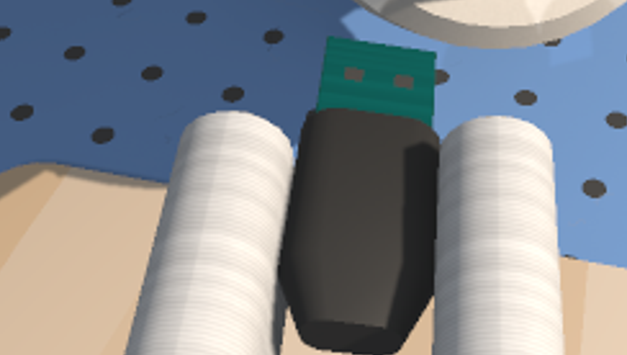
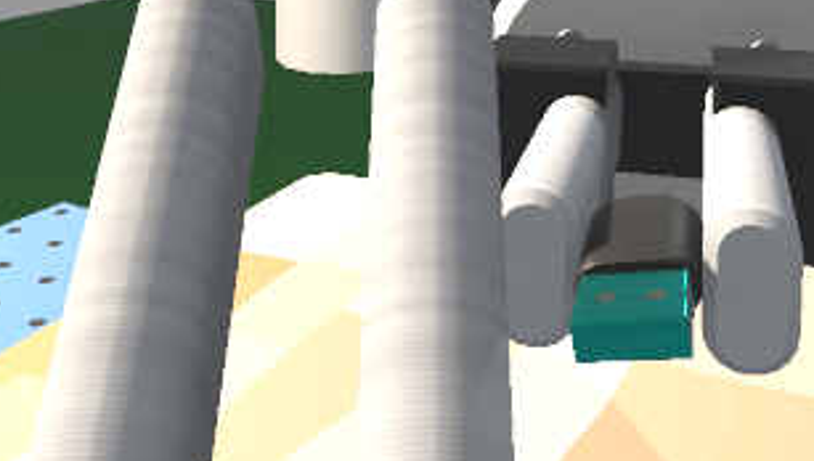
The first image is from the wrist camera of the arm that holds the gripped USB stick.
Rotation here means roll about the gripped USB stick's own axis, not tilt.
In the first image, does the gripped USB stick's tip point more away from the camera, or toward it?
Away
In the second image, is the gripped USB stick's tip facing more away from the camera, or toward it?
Toward
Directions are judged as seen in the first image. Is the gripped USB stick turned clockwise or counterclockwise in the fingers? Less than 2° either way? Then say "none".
Clockwise
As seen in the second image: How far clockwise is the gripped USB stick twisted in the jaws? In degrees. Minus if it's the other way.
-10
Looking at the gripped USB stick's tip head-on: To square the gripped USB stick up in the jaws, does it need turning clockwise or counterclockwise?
Clockwise
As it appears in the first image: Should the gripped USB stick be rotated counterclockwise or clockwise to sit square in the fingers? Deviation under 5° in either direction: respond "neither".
Counterclockwise
